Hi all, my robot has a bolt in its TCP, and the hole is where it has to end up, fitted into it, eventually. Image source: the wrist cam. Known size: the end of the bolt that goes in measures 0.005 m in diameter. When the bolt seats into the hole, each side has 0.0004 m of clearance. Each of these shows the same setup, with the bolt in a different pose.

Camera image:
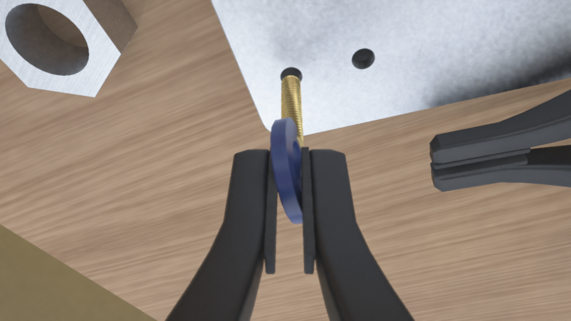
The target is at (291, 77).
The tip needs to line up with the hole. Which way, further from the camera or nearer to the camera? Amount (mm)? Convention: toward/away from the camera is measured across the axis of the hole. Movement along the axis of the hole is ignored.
further, 2 mm

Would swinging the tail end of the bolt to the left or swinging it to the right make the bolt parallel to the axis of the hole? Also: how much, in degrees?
0 degrees

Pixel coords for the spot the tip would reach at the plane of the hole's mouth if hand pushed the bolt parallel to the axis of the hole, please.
(290, 71)

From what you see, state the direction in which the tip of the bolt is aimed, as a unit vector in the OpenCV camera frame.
[-0.01, -0.75, 0.66]

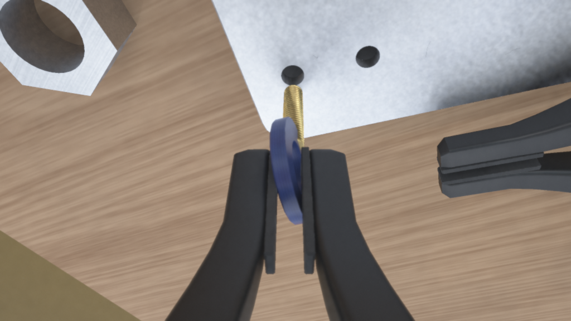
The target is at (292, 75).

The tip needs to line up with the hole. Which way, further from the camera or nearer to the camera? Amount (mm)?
nearer, 4 mm

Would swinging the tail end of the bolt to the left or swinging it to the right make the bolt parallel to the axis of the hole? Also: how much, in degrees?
0 degrees

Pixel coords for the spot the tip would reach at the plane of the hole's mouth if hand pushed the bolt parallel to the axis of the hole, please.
(293, 87)

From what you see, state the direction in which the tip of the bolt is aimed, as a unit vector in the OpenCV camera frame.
[0.02, -0.68, 0.74]

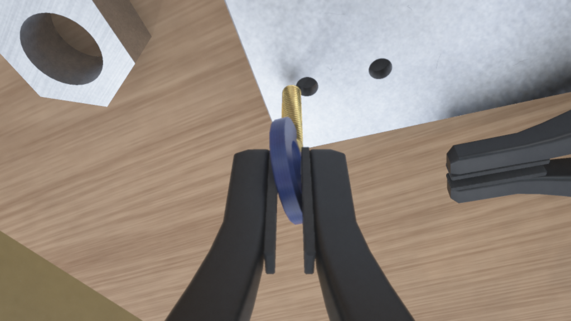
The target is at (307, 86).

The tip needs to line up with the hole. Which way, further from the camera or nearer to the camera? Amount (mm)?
0 mm

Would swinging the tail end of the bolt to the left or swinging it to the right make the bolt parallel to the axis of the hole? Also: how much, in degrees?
0 degrees

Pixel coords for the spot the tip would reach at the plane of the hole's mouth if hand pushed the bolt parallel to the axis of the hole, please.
(291, 86)

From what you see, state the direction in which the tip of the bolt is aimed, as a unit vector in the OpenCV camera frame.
[0.01, -0.68, 0.74]

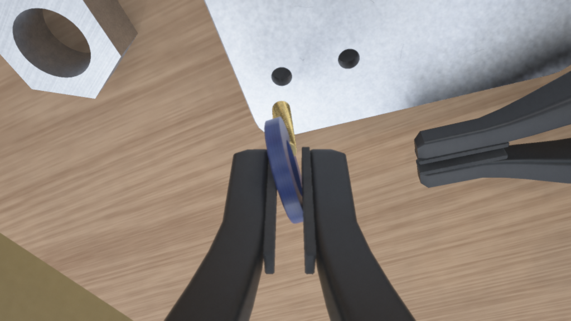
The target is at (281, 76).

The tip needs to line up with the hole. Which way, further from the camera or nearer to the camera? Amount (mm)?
nearer, 3 mm

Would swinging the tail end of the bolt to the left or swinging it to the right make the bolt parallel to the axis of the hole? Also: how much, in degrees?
left, 3 degrees

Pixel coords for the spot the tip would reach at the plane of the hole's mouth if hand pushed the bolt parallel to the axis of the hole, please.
(281, 86)

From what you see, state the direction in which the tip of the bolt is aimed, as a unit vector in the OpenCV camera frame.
[-0.05, -0.54, 0.84]

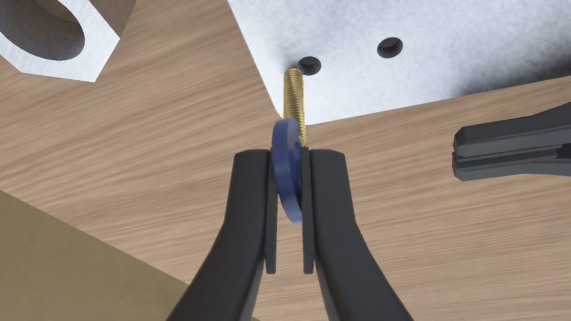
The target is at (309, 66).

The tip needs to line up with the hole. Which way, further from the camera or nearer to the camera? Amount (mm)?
nearer, 3 mm

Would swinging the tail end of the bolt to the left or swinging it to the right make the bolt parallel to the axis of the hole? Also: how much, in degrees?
0 degrees

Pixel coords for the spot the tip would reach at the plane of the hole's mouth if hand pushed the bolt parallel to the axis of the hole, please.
(293, 75)

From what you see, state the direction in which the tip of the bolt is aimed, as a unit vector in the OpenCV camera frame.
[0.01, -0.80, 0.60]

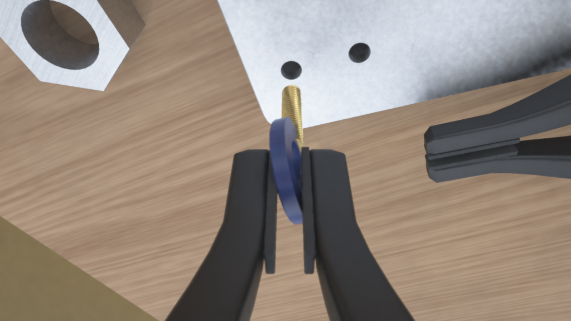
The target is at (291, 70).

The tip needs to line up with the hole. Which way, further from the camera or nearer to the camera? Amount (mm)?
0 mm

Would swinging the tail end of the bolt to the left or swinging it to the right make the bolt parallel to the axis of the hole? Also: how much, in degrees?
0 degrees

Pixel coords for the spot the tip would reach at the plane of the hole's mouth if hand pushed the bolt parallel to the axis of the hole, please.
(291, 70)

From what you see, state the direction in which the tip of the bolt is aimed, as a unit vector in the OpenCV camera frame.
[0.01, -0.68, 0.74]

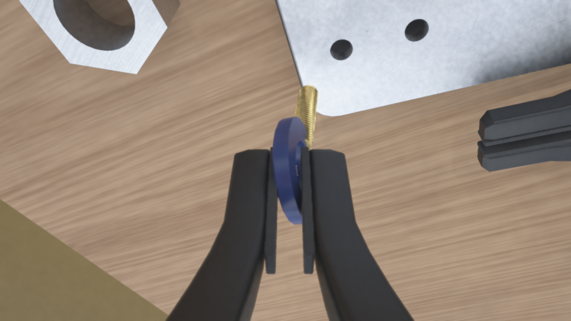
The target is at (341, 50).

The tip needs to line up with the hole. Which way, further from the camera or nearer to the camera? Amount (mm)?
nearer, 5 mm

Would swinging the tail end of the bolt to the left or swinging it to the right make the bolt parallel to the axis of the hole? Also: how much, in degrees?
right, 7 degrees

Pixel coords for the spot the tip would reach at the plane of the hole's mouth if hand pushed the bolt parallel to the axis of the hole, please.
(307, 74)

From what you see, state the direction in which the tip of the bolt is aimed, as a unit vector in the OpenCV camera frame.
[0.13, -0.67, 0.73]
